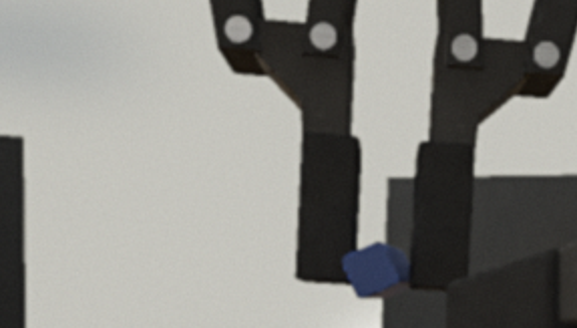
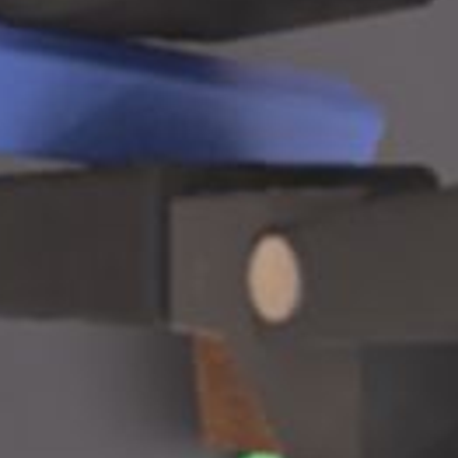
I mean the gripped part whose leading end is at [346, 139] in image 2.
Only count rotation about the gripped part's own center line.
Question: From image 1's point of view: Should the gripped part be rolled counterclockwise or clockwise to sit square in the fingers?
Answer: clockwise

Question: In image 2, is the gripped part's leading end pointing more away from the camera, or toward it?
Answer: away

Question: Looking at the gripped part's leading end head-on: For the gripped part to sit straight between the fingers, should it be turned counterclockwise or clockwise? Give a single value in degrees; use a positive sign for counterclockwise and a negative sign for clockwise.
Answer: -27

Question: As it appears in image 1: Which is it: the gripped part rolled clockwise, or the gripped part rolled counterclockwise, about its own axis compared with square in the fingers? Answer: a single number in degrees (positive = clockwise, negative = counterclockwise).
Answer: -27
